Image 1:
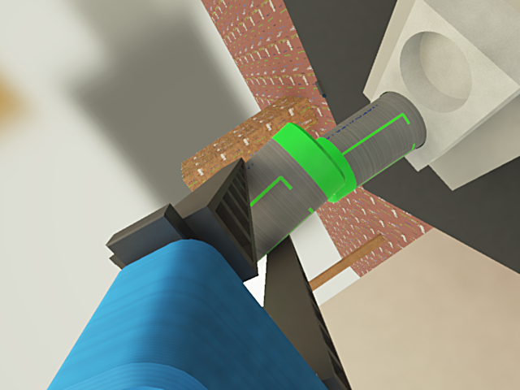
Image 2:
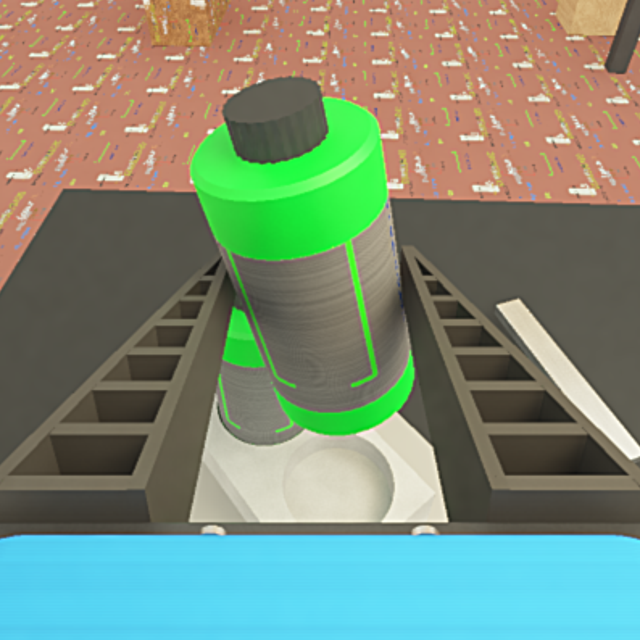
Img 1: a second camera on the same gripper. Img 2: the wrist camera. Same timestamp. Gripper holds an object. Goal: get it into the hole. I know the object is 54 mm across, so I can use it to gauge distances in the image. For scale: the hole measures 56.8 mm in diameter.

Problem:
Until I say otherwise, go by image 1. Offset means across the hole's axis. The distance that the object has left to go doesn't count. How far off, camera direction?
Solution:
2.4 mm too close to the camera.
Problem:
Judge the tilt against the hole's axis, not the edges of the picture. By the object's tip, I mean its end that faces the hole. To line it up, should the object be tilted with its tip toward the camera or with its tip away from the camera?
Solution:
Tilt it 7° with its tip away from the camera.
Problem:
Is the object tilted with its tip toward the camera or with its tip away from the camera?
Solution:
It's tilted 7° with its tip toward the camera.
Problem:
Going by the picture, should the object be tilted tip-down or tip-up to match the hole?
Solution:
tip-down
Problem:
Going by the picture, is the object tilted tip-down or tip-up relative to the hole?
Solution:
tip-up
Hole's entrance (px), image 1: x=431, y=74
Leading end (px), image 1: x=317, y=152
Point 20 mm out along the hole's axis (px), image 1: x=407, y=91
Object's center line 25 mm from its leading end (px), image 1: x=289, y=178
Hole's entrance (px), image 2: x=338, y=482
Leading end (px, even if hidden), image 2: x=344, y=378
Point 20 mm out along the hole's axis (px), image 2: x=339, y=462
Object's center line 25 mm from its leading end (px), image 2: x=333, y=336
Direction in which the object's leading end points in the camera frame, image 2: [0.19, 0.75, 0.63]
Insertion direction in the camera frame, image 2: [0.00, 0.73, 0.69]
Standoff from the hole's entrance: 92.4 mm
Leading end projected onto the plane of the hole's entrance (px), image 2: x=338, y=486
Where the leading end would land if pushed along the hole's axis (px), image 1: x=434, y=74
